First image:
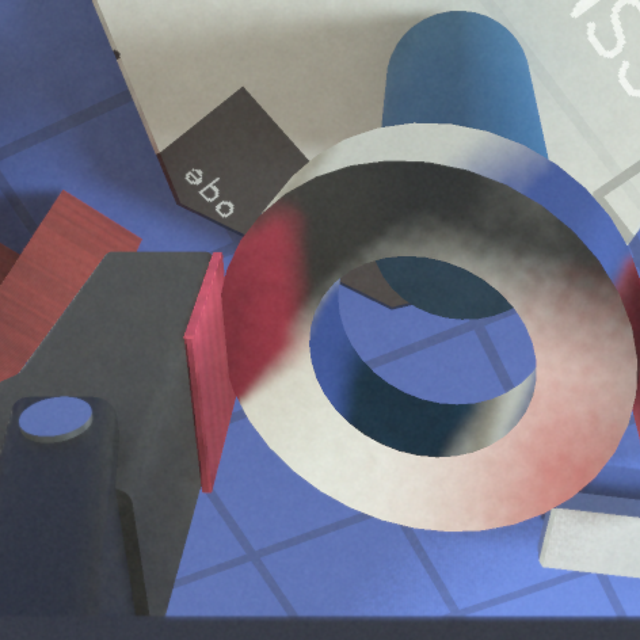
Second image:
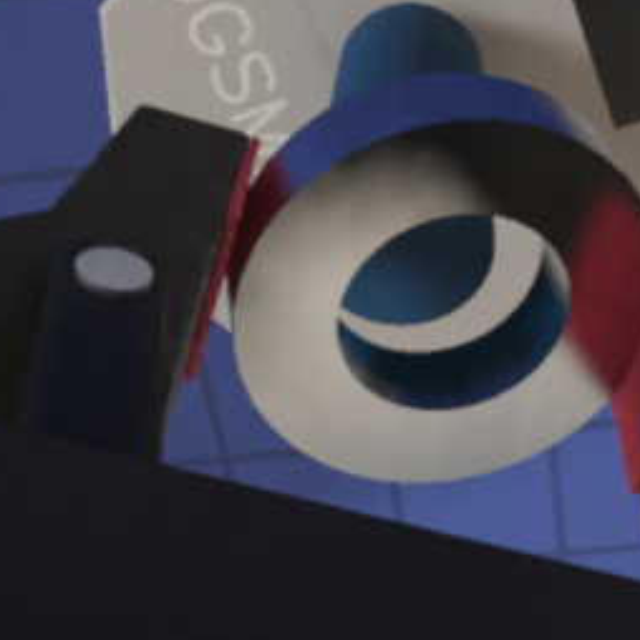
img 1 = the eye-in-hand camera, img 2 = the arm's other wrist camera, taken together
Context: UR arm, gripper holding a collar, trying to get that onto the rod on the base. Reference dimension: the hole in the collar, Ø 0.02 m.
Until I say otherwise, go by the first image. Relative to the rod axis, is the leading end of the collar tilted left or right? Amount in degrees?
13° right
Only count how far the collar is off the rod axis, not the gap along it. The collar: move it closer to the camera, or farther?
Closer
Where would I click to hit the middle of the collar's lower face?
[443, 312]
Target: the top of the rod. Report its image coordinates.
[466, 236]
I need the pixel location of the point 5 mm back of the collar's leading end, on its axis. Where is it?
[430, 339]
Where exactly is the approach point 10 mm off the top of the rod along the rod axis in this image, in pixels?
[469, 285]
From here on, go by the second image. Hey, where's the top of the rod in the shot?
[399, 244]
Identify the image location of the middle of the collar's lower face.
[433, 261]
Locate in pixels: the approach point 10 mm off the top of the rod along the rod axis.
[396, 298]
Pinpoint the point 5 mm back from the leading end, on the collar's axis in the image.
[445, 292]
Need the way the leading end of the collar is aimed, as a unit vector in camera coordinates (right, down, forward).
[-0.21, -0.54, 0.81]
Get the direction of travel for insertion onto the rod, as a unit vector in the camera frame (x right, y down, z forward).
[0.00, -0.50, 0.87]
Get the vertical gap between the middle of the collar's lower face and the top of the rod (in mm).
8
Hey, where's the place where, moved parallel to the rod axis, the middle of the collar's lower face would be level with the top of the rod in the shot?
[434, 218]
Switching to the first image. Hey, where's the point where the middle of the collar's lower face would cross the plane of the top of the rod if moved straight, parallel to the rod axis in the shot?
[442, 270]
